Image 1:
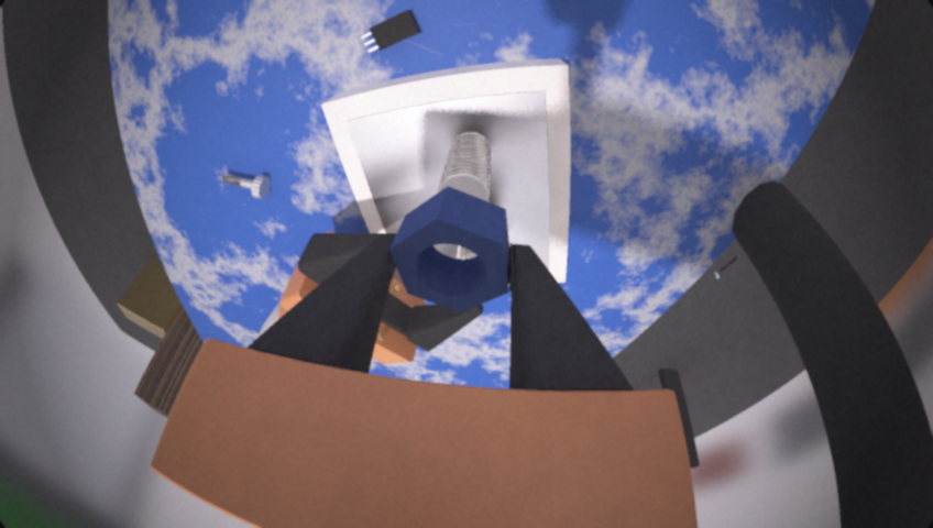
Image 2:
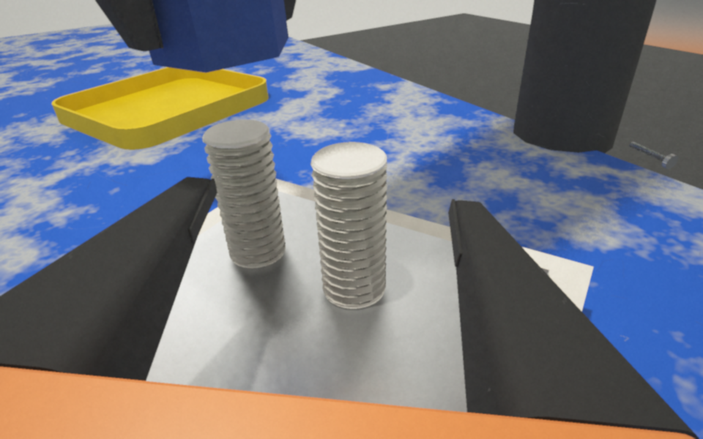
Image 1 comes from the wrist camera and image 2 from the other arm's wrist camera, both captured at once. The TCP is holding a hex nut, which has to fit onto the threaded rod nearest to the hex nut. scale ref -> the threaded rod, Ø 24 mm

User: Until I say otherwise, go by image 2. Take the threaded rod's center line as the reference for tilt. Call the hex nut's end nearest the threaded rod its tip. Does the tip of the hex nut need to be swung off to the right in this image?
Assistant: No.
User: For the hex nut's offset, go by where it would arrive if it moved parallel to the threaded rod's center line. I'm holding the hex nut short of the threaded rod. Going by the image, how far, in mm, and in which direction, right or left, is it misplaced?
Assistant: 1.0 mm, right
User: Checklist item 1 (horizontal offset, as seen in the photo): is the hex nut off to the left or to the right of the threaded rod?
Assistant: Right
